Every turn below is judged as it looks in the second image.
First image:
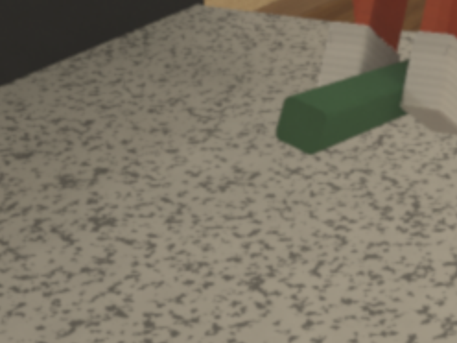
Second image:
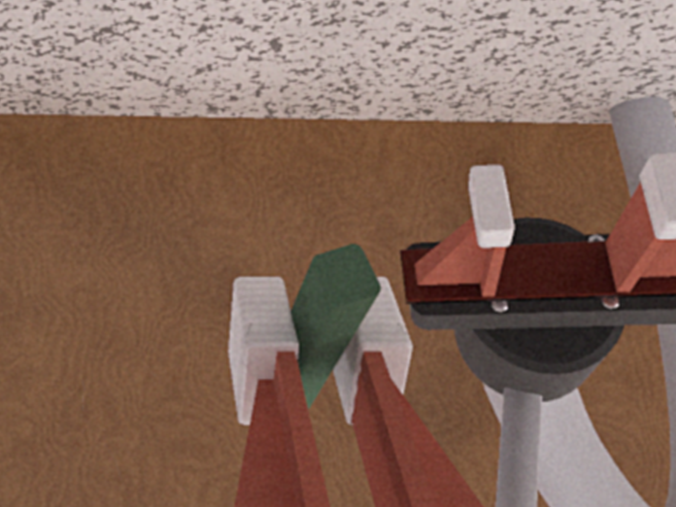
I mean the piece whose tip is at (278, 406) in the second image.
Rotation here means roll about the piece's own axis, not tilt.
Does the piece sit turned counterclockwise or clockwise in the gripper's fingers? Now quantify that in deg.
Counterclockwise, 17°
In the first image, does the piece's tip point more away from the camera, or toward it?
Toward
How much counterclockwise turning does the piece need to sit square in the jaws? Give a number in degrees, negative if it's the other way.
-17
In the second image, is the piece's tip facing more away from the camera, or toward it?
Away
